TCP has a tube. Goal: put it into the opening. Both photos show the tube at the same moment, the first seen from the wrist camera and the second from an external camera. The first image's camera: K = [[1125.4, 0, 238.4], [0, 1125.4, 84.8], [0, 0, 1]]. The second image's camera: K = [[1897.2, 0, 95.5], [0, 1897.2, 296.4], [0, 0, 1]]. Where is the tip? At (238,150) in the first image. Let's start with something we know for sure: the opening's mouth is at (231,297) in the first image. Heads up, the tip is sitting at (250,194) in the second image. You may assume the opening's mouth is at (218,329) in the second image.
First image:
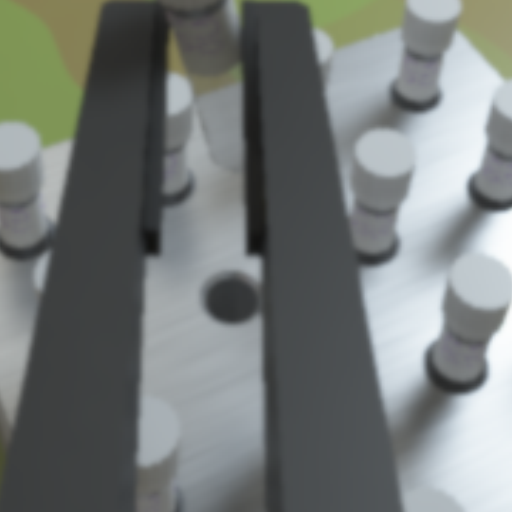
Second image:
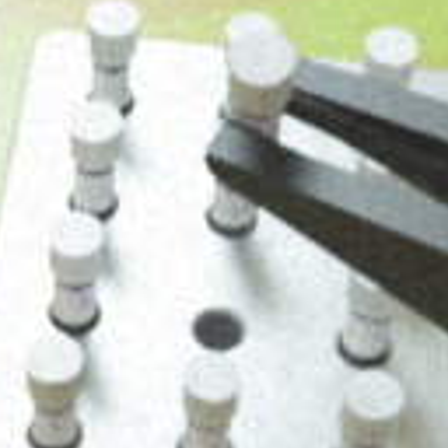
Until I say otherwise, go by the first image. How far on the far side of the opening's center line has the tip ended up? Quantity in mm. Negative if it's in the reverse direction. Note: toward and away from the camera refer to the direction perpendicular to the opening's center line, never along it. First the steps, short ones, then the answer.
The first image: tip at (238,150), opening at (231,297)
The second image: tip at (250,194), opening at (218,329)
Let g be the gap along the axis, d the offset away from the first image's camera, and s the offset to the right in the first image
s ≈ 0.1 mm
In the first image it looks 20.2 mm out along the axis: 0.55 g + 0.84 d = 20.2
In the second image it looks 2.8 mm across the axis (right is positive): -0.88 d + 0.48 s = 2.8
Solving: g = 41.5 mm, d = -3.1 mm
So: -3.1
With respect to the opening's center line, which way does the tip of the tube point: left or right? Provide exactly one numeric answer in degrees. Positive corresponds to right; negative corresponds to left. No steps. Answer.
+11
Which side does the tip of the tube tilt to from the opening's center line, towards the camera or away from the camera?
Away
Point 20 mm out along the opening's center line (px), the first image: (234,225)
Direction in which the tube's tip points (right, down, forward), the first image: [0.16, 0.63, 0.76]
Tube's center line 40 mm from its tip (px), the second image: (260,66)
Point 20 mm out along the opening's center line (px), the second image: (225,264)
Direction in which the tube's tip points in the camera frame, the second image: [0.03, 0.43, 0.90]
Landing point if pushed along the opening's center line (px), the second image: (232,337)
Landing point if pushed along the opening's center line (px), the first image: (231,313)
